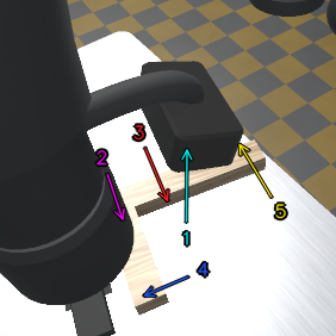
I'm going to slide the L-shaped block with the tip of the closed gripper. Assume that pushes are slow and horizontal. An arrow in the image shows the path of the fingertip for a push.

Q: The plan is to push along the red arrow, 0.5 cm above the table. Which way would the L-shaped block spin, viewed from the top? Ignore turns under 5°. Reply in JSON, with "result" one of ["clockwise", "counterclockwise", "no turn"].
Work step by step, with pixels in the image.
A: The push goes from (145, 147) to (167, 200).
In the image, it goes mostly down.
The center of mass is at (169, 207).
The push's line passes through the center of mass.
Pushing down, through the center of mass, slides it with almost no turn.
Answer: {"result": "no turn"}
